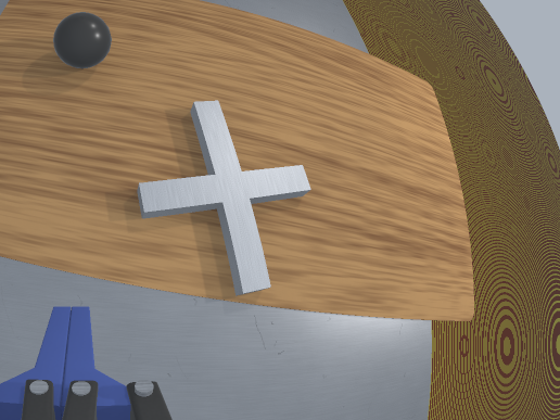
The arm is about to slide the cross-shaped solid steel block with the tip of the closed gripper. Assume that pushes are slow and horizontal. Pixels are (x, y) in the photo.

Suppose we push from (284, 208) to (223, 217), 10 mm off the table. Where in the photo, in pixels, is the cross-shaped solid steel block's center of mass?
(229, 190)

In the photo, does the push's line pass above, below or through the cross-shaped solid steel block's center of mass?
Below it

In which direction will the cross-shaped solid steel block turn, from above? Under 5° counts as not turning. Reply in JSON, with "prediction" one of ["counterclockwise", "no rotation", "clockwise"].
{"prediction": "clockwise"}
